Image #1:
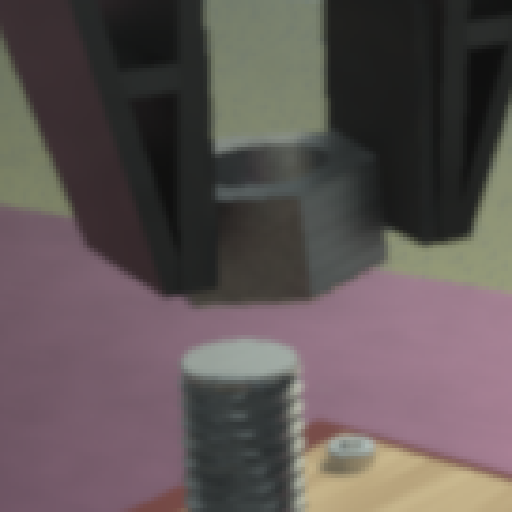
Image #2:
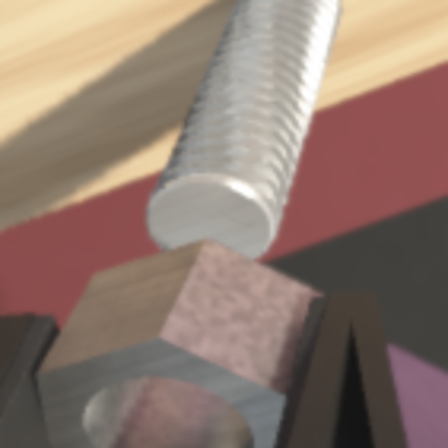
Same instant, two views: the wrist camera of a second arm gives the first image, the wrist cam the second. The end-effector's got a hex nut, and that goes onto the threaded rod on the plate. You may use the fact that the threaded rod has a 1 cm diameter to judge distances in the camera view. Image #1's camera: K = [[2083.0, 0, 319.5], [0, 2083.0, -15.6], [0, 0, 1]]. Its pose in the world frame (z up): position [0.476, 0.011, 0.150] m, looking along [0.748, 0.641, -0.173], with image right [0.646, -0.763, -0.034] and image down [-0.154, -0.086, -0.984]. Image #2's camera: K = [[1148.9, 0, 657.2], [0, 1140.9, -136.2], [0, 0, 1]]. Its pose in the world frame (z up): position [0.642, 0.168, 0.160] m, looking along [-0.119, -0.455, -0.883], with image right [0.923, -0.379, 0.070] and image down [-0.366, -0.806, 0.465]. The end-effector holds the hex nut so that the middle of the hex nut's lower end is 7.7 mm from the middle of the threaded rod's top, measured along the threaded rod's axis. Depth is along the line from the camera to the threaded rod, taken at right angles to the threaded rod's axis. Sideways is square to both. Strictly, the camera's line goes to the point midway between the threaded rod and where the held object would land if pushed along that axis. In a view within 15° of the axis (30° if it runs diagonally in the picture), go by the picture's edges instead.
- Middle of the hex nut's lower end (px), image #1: [272, 268]
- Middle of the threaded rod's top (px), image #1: [239, 359]
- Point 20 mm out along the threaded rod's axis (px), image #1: [228, 112]
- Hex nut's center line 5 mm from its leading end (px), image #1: [264, 207]
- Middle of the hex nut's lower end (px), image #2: [216, 327]
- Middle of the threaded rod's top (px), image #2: [209, 226]
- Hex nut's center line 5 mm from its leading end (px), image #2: [189, 387]
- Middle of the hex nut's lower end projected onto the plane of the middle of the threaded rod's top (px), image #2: [242, 246]
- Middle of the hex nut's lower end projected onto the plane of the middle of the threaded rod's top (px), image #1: [275, 362]
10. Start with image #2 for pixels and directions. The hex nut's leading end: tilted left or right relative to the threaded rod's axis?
Right
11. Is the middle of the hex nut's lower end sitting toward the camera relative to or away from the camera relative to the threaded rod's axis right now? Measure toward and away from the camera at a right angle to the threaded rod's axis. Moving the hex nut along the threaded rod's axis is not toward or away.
Away
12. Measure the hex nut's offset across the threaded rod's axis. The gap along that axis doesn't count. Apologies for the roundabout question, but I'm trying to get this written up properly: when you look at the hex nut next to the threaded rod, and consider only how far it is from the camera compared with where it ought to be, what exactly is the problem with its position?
It's too far from the camera
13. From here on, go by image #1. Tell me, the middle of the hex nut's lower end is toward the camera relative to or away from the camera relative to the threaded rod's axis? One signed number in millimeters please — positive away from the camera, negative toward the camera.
-1
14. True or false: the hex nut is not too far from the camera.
True
